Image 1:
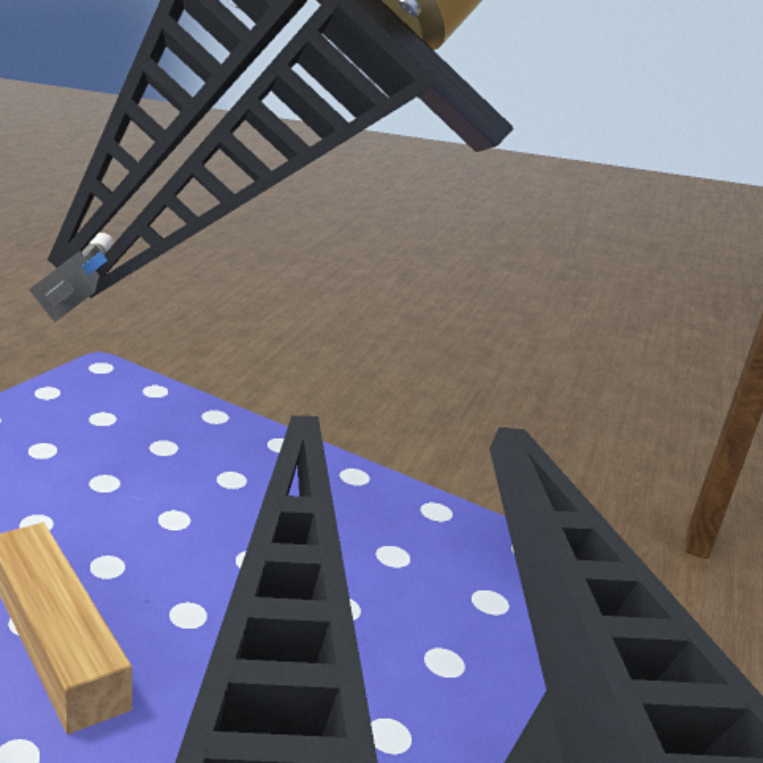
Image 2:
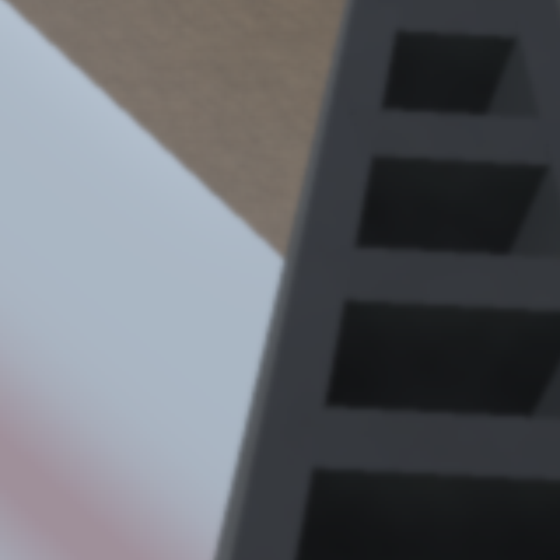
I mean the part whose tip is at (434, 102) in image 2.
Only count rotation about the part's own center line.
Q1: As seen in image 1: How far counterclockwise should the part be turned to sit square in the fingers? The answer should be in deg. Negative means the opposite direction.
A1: 11
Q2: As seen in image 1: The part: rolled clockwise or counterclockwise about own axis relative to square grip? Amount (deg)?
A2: clockwise, 11°
